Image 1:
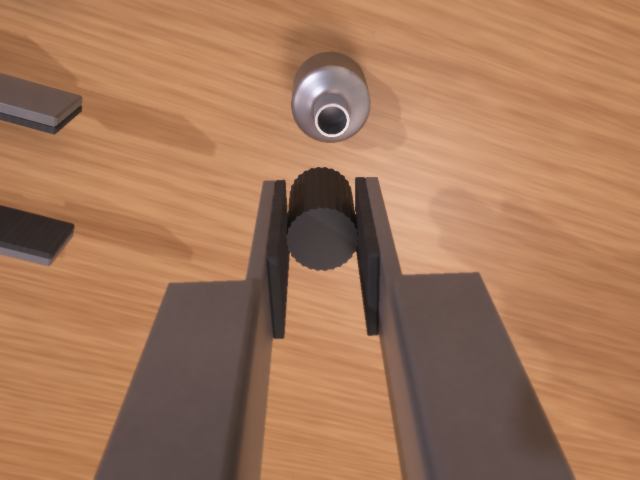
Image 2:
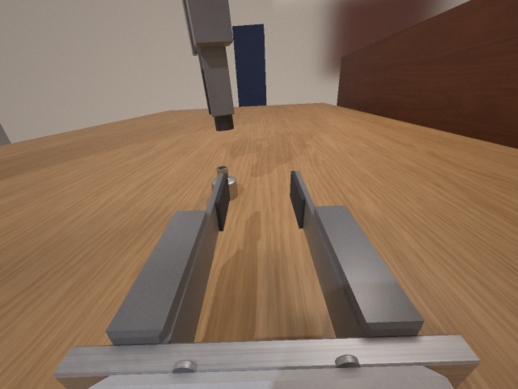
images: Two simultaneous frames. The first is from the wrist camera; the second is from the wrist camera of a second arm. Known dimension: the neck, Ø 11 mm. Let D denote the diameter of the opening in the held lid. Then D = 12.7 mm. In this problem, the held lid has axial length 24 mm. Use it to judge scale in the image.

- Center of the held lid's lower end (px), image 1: x=320, y=196
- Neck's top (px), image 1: x=332, y=120
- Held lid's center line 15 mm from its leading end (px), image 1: x=321, y=222
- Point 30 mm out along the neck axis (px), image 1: x=335, y=161
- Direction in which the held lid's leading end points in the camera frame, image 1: [-0.01, -0.49, 0.87]
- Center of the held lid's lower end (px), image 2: x=225, y=129
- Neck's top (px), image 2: x=222, y=167
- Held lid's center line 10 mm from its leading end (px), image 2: x=223, y=117
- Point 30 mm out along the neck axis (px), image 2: x=217, y=136
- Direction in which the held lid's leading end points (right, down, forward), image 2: [0.09, 0.89, 0.44]
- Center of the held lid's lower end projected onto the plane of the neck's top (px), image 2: x=229, y=167
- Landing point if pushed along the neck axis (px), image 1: x=319, y=141
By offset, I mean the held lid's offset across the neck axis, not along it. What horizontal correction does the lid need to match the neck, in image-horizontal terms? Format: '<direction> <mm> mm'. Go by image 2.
left 7.3 mm
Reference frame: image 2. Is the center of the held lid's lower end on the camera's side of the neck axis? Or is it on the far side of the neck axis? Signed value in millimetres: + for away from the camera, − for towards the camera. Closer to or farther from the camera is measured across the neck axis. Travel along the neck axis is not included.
-3.1
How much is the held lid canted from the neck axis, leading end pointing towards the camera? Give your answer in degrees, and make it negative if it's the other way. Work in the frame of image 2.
0
